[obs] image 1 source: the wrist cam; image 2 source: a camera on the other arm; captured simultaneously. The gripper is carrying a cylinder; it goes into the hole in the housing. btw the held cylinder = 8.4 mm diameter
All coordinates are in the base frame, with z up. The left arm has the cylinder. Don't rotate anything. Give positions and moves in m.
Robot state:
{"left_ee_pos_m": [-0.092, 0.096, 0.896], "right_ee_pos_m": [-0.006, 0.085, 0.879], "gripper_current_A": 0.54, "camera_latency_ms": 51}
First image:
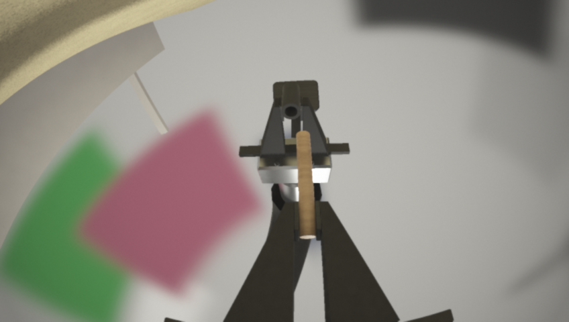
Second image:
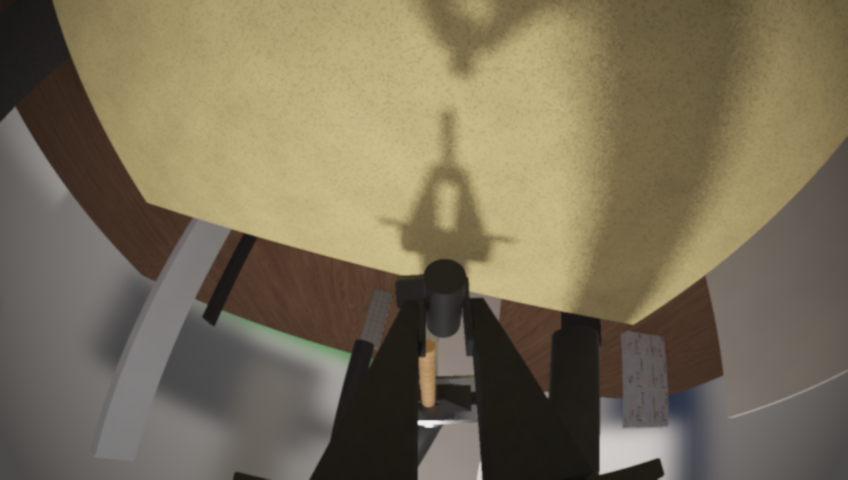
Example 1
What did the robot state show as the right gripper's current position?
[-0.006, 0.085, 0.879]
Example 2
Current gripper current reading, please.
0.54 A
